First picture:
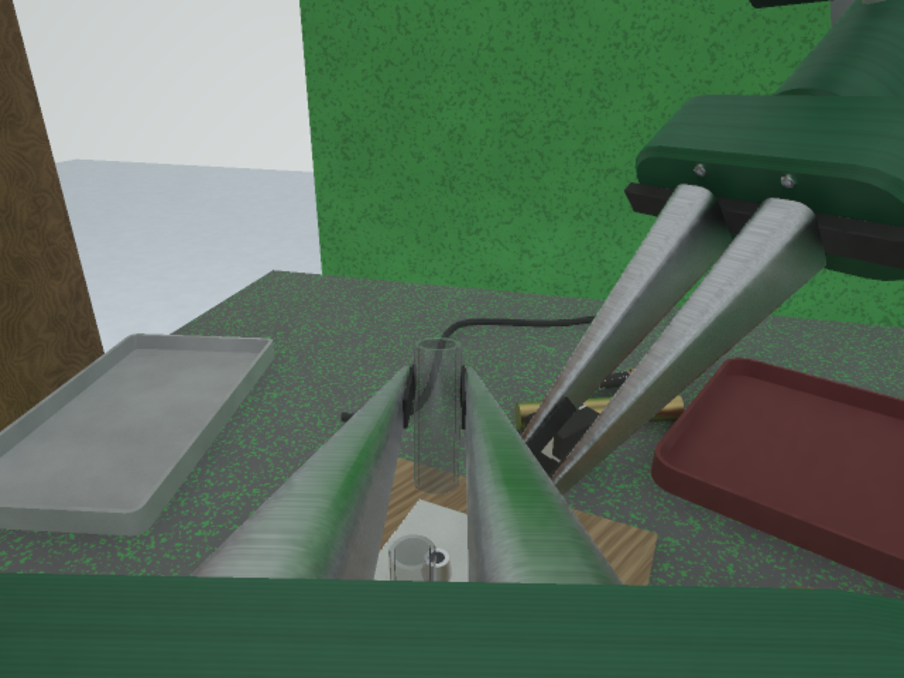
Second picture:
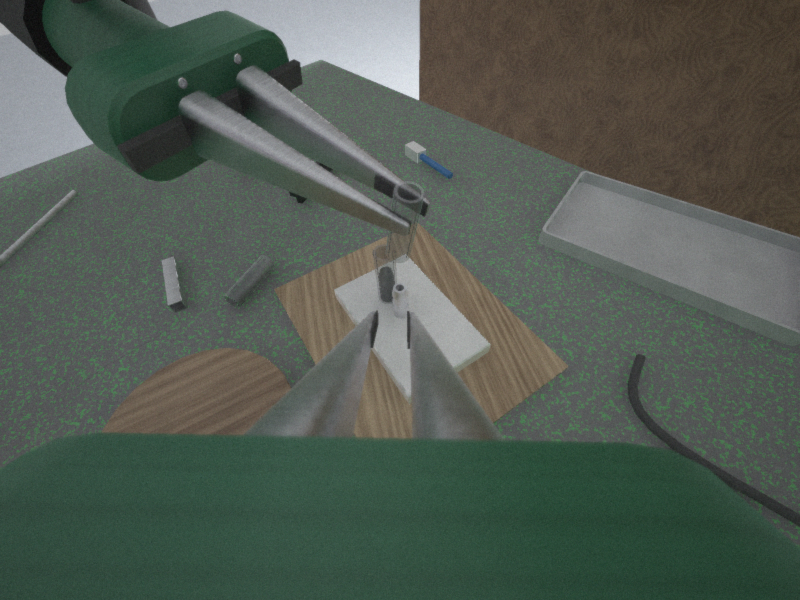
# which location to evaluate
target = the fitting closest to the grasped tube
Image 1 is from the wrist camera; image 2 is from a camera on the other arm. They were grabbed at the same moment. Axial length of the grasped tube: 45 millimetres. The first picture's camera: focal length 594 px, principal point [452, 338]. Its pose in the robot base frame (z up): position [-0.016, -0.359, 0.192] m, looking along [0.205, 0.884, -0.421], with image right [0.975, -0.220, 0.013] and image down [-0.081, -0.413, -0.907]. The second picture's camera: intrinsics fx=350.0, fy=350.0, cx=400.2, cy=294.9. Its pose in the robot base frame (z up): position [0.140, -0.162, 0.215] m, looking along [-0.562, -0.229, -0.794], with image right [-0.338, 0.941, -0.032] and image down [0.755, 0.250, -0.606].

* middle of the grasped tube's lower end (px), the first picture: [436, 483]
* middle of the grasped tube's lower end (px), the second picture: [397, 253]
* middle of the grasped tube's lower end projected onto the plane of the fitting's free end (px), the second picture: [399, 287]
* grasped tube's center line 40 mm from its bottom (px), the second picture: [407, 199]
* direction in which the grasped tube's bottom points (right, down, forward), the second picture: [-0.12, 0.52, 0.85]
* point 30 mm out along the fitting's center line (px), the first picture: [437, 484]
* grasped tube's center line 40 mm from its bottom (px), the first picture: [437, 359]
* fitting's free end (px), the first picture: [436, 557]
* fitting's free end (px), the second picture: [399, 287]
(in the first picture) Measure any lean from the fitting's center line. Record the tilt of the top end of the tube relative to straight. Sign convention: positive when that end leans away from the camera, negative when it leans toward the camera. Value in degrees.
10.5°
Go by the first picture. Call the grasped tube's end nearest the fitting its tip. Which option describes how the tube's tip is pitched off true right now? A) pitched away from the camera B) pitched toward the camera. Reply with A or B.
B
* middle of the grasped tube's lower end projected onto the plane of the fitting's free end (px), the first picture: [436, 557]
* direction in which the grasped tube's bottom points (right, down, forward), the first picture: [-0.01, 0.97, 0.25]
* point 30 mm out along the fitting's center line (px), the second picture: [397, 254]
